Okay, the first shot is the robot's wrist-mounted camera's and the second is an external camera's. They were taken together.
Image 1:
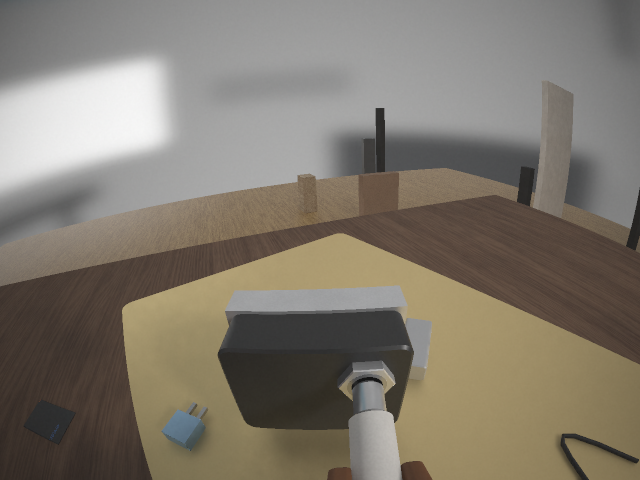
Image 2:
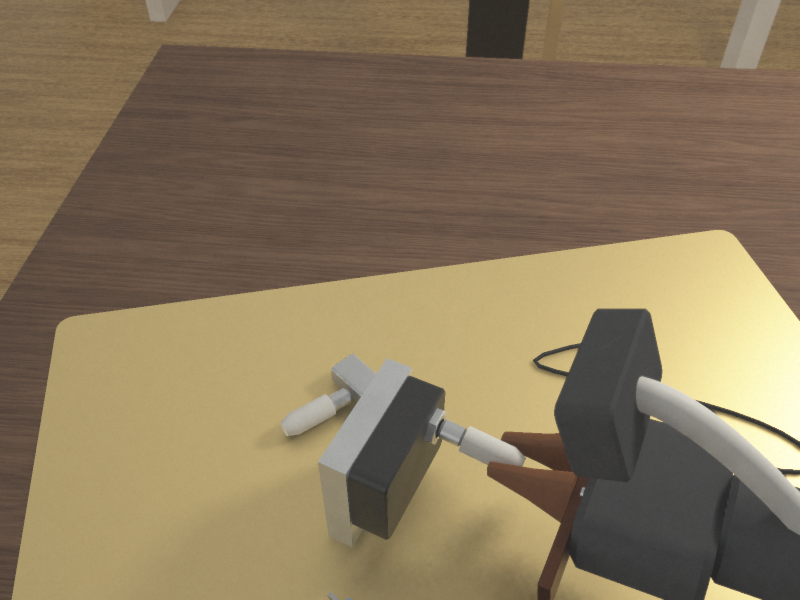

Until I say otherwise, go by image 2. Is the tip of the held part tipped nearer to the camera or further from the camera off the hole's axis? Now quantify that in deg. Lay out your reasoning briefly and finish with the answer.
If it were straight, the held part would be seen about 78° from end-on
It's seen about 83° from end-on
Its back end leans 83 - 78 = 5° further from the camera, so its tip points nearer to the camera
Final answer: nearer, 5°
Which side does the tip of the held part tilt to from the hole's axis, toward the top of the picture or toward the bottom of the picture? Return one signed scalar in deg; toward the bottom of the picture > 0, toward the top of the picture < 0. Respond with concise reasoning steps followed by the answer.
Tip at (440, 427)
30 mm back along its center line: (492, 451)
If it were straight, that would be at (492, 448)
The difference has a component of 3.1 px toward the bottom of the picture
At about 1.92 px/mm, that's 3.1 / 1.92 = 1.6 mm
Its back end leans asin(1.6 / 30) = 3° that way, so its tip points toward the top of the picture
Final answer: -3
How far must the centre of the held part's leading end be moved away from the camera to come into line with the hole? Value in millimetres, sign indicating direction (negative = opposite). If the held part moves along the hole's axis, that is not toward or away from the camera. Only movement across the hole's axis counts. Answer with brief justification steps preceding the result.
Image 2: tip at (440, 427), hole at (439, 428)
Image 1: tip at (367, 386), hole at (367, 386)
Let g be the gap along the axis, d the offset away from image 2's camera, and s the offset downward in image 2
s ≈ -0.5 mm
In image 2 it looks 0.3 mm out along the axis: 0.98 g + 0.21 d = 0.3
In image 1 it looks 0.1 mm across the axis (right is positive): 0.43 d - 0.9 s = 0.1
Solving: g = 0.5 mm, d = -0.8 mm
Final answer: 0.8
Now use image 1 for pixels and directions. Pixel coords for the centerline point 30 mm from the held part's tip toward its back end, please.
(375, 464)
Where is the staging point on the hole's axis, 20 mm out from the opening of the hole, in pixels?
(372, 433)
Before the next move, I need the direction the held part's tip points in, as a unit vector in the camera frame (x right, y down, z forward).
[0.01, -0.48, 0.88]
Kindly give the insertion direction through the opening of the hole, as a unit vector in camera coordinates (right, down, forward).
[0.02, -0.39, 0.92]
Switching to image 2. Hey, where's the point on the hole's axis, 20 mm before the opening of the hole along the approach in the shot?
(474, 442)
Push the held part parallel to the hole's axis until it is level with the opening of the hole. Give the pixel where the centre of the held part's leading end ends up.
(439, 427)
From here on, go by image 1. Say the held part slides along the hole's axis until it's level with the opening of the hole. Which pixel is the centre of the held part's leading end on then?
(367, 384)
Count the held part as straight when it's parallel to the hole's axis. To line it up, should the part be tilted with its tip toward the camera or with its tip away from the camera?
Tilt it 6° with its tip away from the camera.
